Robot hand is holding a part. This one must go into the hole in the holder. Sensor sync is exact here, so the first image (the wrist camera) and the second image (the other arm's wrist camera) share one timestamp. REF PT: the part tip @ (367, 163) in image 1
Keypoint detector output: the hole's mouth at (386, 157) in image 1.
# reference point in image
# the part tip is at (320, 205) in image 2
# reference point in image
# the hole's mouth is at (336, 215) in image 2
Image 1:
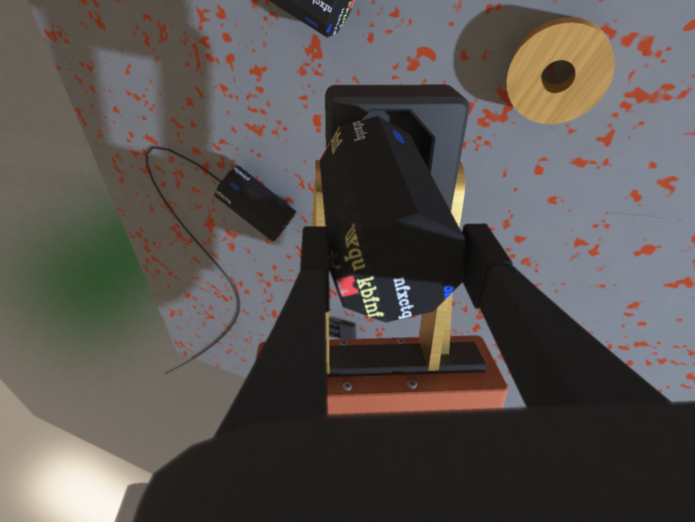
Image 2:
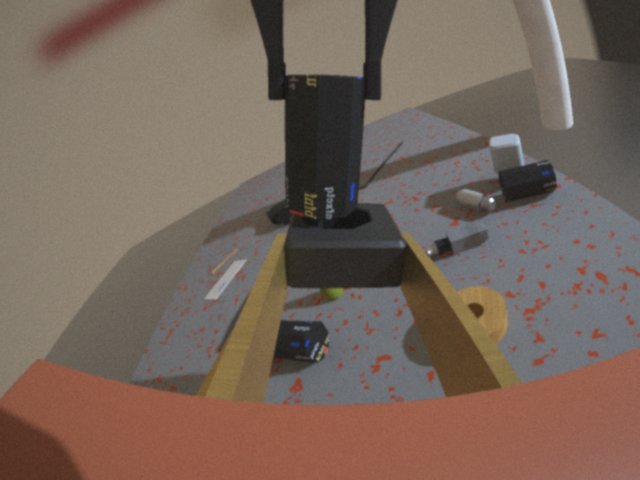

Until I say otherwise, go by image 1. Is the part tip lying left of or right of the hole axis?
left
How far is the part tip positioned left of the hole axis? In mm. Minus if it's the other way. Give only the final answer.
+7.3
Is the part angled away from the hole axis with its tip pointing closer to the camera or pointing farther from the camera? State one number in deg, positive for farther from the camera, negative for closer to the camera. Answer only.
-5
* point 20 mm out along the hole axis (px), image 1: (394, 178)
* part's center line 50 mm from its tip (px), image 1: (391, 245)
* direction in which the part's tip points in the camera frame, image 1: [-0.08, -0.63, 0.77]
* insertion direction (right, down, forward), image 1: [-0.05, -0.57, 0.82]
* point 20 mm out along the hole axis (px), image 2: (336, 176)
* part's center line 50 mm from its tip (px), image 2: (324, 103)
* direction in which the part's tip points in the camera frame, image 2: [-0.03, 0.87, 0.49]
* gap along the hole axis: 5.1 mm
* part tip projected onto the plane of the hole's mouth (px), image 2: (320, 215)
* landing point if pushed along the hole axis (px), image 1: (366, 158)
